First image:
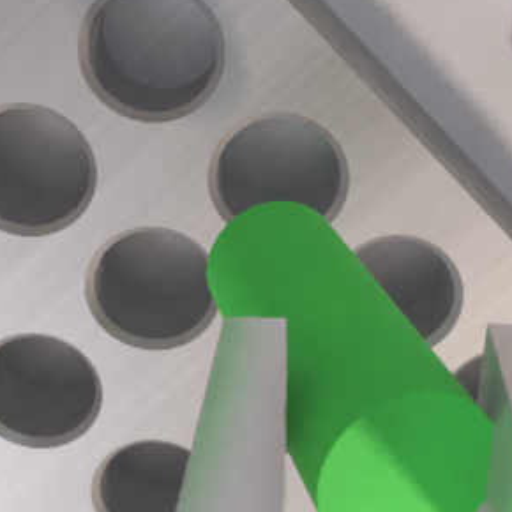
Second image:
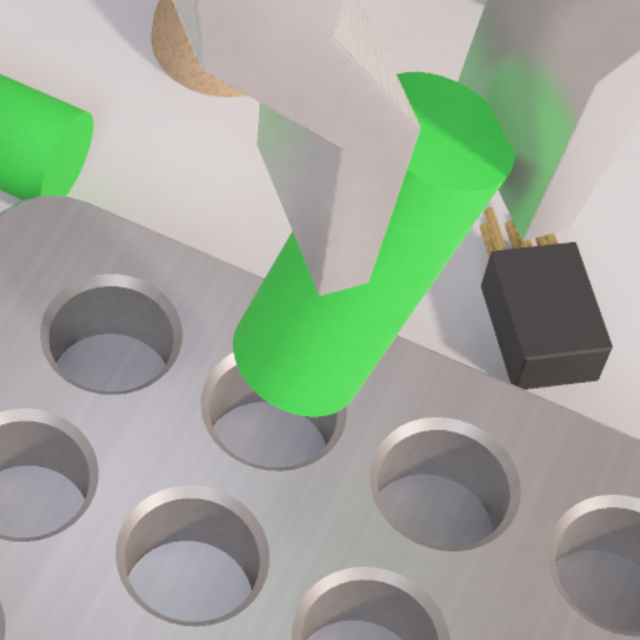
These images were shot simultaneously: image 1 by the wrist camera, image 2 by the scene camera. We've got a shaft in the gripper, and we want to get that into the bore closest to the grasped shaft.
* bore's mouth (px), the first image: (278, 179)
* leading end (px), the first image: (274, 264)
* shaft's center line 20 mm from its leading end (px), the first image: (335, 360)
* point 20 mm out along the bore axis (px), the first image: (275, 248)
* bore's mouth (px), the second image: (273, 406)
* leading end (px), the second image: (296, 359)
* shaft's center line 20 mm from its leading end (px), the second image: (369, 244)
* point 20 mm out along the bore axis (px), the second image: (288, 310)
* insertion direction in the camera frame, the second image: [-0.01, 0.58, 0.81]
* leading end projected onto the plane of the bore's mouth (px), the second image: (284, 433)
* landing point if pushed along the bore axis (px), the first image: (276, 209)
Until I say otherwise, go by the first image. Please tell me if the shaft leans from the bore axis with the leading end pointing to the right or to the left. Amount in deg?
17 degrees left
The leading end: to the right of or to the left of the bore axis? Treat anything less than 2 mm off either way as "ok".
ok
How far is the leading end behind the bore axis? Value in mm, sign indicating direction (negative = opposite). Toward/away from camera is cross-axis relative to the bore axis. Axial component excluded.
3.7
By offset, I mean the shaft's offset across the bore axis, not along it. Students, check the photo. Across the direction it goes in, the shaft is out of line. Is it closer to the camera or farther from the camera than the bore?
Farther
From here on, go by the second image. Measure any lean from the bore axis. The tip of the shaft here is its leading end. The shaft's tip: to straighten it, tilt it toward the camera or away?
Away, by 7°.
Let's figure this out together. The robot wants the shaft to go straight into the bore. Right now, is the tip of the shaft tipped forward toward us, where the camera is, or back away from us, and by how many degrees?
Forward toward us, 7 degrees.
